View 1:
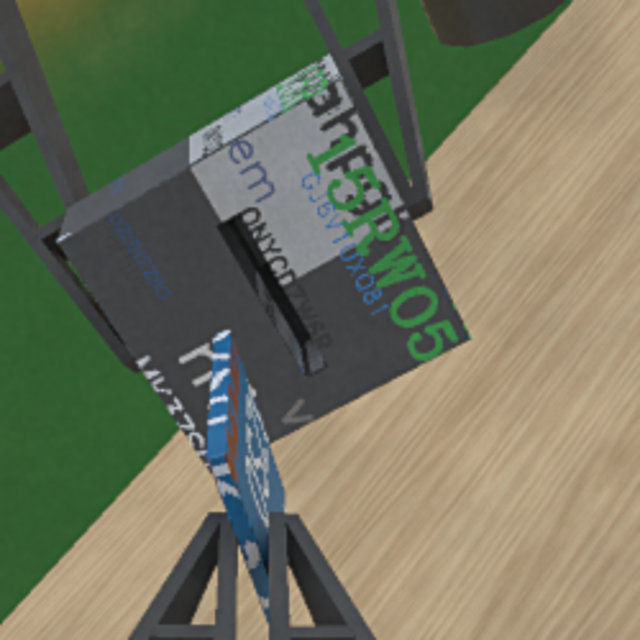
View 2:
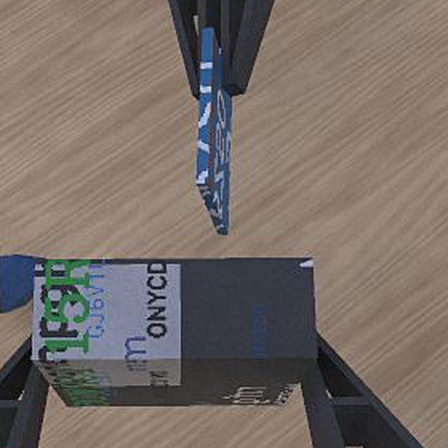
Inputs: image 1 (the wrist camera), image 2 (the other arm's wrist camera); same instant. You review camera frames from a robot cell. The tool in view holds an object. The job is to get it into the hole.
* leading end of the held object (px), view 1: (251, 414)
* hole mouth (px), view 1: (274, 298)
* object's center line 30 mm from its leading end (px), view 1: (250, 540)
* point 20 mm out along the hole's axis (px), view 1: (282, 354)
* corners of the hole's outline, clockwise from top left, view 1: (215, 225), (239, 211), (328, 367), (305, 379)
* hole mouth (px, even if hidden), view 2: (174, 299)
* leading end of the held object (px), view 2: (213, 211)
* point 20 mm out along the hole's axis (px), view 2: (173, 196)
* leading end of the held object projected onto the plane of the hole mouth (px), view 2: (215, 308)
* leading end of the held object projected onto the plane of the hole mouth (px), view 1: (246, 356)
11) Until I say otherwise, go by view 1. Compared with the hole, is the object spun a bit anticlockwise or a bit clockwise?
clockwise
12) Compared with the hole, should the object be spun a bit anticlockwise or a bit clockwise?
anticlockwise
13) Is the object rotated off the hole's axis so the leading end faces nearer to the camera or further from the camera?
nearer
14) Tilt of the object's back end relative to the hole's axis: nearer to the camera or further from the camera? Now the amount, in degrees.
further, 2 degrees
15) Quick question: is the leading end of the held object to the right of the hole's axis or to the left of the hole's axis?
left
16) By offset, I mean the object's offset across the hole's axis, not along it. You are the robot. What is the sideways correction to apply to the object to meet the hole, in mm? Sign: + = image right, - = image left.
+5 mm
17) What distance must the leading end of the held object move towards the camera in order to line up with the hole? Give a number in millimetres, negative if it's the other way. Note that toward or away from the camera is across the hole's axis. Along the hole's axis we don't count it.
+8
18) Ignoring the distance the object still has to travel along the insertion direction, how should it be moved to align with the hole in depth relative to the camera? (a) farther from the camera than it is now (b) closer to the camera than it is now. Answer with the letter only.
b
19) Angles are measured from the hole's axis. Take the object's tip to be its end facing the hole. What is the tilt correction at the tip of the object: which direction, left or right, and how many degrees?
Left, 3°
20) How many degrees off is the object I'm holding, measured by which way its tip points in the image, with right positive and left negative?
3°
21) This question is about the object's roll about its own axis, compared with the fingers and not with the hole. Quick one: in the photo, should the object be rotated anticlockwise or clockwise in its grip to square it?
It should be rotated clockwise in its grip.
